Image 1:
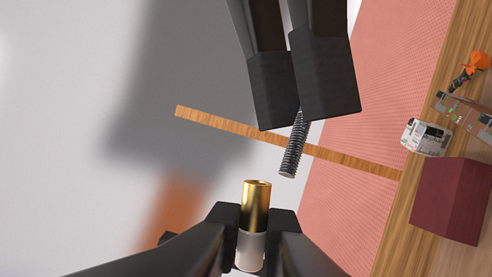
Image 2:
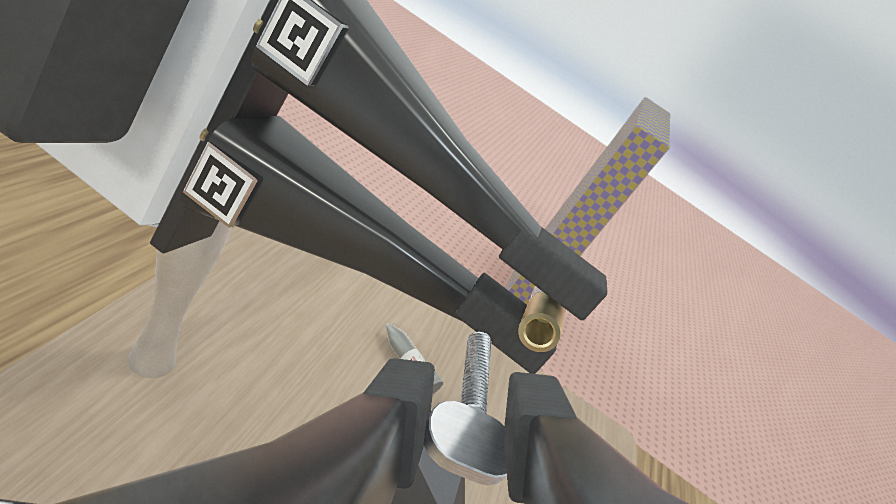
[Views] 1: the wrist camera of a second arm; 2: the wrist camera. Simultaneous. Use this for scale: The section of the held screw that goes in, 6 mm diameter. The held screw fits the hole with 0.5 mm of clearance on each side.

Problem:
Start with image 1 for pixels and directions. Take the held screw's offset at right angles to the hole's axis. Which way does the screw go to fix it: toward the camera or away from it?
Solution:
Away from the camera, 10 mm.
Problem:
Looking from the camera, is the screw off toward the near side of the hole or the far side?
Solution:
Near side
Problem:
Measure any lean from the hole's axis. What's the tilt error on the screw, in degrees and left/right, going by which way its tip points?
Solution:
11° left
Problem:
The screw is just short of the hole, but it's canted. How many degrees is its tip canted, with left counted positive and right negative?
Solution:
+11°
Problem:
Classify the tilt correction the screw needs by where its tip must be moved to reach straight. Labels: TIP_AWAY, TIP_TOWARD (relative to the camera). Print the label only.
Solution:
TIP_AWAY
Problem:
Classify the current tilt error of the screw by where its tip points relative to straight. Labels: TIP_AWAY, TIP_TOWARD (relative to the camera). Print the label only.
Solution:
TIP_TOWARD
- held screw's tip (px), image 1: [286, 175]
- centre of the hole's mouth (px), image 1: [257, 182]
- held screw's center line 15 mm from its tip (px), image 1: [299, 134]
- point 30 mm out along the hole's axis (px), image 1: [266, 101]
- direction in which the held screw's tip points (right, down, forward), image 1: [-0.33, 0.91, -0.26]
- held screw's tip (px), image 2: [479, 339]
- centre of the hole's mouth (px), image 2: [539, 332]
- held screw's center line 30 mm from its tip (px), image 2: [470, 443]
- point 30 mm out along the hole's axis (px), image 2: [522, 389]
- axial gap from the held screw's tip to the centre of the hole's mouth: 5 mm
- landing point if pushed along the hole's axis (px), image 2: [483, 331]
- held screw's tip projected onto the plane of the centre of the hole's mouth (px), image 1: [284, 191]
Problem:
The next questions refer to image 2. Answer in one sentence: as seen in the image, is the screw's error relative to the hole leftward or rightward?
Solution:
Its error is leftward.
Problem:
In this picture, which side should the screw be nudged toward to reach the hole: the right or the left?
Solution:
It should be nudged toward the right.
